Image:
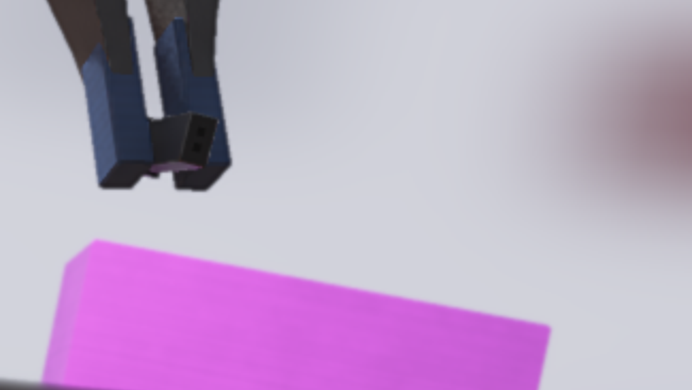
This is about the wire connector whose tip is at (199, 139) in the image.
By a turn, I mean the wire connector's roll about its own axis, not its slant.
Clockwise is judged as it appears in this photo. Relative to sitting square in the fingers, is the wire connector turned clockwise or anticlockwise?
Clockwise
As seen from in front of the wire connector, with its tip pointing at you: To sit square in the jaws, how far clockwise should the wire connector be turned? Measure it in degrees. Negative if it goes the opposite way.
-12
